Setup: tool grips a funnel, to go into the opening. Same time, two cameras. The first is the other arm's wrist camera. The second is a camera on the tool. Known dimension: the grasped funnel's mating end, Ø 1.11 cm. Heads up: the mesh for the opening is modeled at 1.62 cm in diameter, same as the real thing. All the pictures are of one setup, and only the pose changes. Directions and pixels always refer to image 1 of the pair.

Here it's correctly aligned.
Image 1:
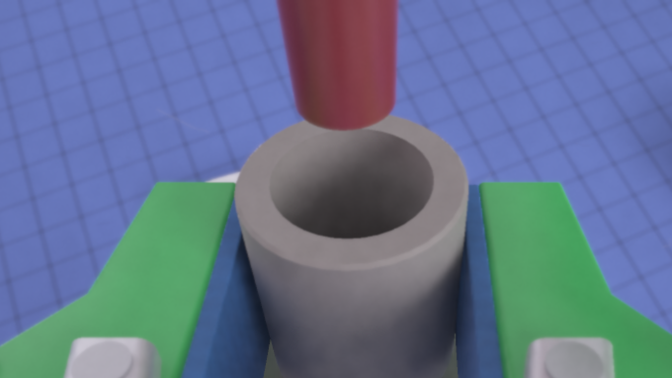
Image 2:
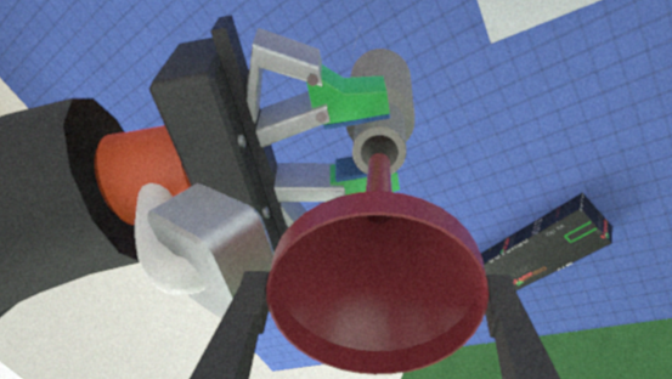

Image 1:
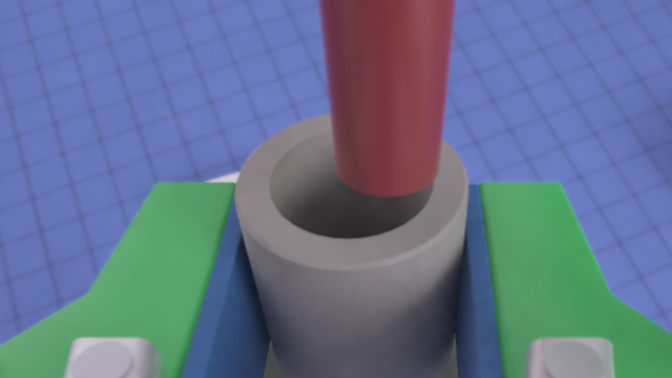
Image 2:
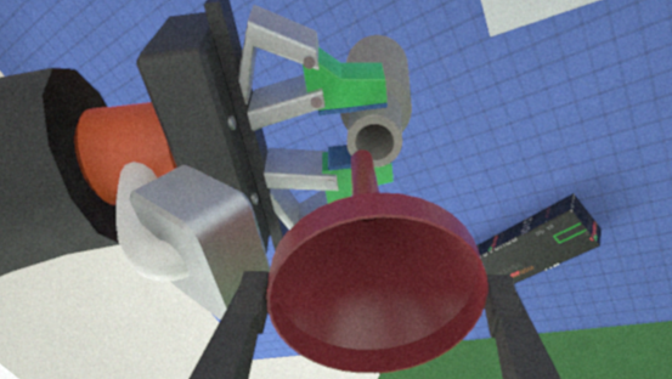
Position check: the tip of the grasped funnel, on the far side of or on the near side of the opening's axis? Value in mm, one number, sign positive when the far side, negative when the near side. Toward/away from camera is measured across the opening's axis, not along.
-5.8
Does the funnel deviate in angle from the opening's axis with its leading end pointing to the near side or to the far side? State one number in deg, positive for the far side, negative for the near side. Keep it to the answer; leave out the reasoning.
-5
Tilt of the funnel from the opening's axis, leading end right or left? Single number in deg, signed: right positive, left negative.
-1
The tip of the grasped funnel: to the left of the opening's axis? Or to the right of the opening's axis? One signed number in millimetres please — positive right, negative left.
3.3

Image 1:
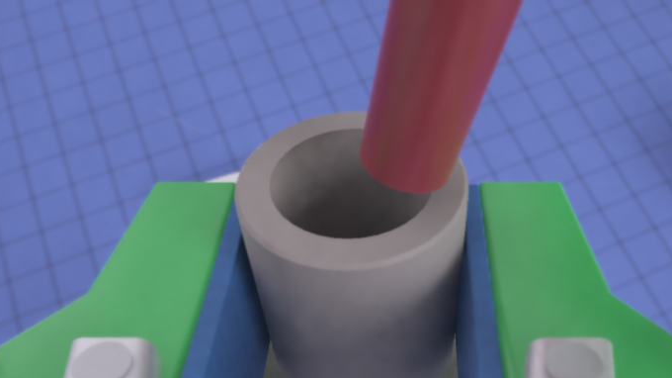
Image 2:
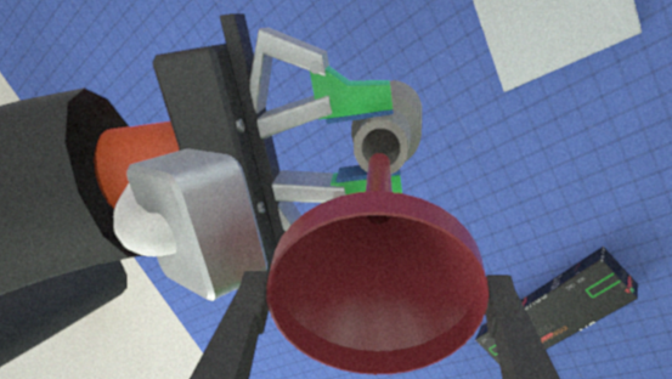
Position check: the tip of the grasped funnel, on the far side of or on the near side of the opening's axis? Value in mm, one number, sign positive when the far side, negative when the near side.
-1.4
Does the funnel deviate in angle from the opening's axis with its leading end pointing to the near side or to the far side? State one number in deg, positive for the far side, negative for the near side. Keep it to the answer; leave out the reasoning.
-2
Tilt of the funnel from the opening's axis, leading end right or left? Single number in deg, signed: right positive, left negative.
-14
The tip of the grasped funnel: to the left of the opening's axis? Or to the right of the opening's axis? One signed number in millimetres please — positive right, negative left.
5.2

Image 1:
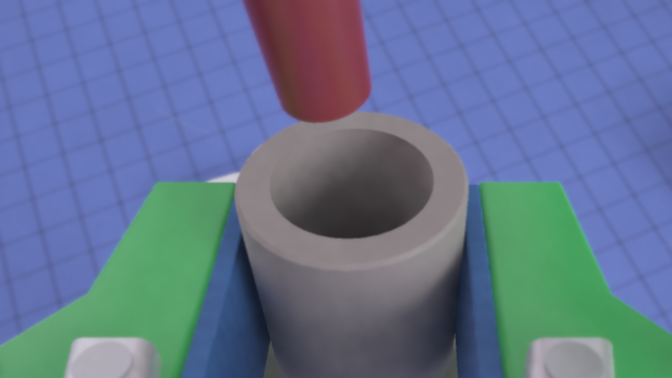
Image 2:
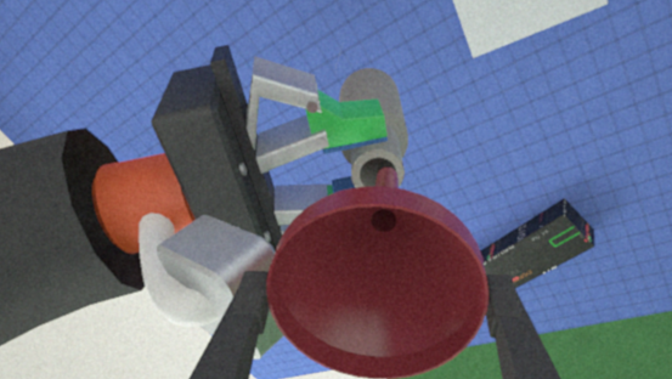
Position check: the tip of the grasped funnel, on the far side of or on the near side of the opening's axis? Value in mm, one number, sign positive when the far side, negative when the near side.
4.2
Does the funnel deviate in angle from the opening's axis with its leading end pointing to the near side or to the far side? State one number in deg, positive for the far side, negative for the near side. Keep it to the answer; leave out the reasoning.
5
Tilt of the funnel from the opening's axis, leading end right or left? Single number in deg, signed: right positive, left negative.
6
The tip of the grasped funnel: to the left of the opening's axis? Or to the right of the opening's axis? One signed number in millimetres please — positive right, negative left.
-1.8
